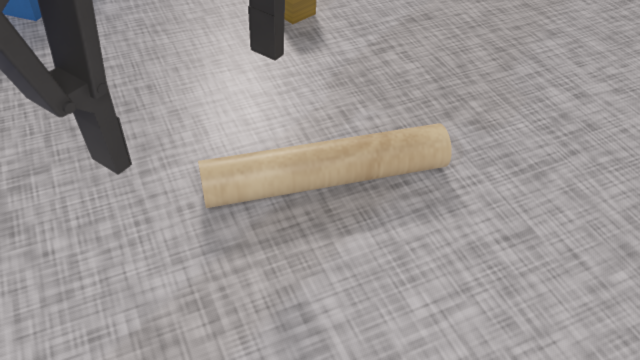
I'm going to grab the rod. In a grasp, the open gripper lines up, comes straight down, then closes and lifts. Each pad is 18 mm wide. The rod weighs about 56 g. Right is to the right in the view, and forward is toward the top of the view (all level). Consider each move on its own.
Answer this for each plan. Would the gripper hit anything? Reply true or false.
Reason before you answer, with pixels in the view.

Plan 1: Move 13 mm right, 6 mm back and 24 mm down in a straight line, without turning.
Path of the gripper's tip: (198, 100) to (227, 145)
Height above the table: 76 mm to 52 mm
Nothing is in the way.
Answer: false

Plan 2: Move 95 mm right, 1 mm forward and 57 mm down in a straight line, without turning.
Path of the gripper's tip: (198, 100) to (374, 182)
Height above the table: 76 mm to 19 mm
After 96 mm, a finger hits the rod at (410, 131).
Answer: true

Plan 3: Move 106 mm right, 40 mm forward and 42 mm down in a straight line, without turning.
Path of the gripper's tip: (198, 100) to (389, 120)
Height above the table: 76 mm to 34 mm
Nothing is in the way.
Answer: false

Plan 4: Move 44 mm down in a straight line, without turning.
Path of the gripper's tip: (198, 100) to (207, 164)
Height above the table: 76 mm to 32 mm
Nothing is in the way.
Answer: false
